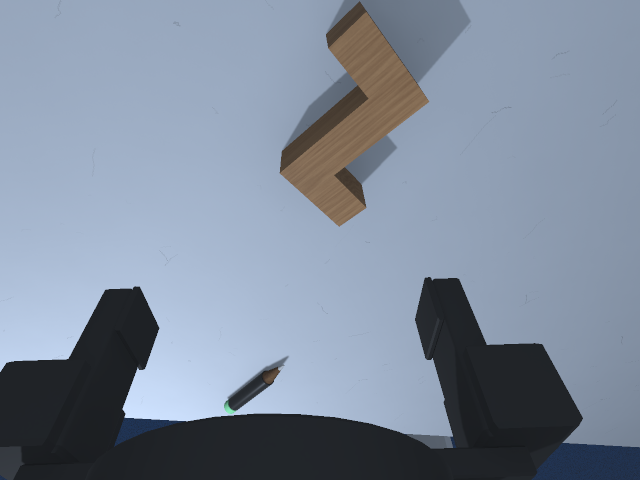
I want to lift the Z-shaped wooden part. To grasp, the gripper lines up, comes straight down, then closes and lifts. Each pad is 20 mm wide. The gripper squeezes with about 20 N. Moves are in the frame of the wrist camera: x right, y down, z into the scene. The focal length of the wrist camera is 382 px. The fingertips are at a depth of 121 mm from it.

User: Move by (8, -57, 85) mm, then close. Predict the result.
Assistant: It's held firmly, and lifts cleanly.

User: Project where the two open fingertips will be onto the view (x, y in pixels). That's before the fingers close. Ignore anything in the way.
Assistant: (236, 173) and (393, 168)
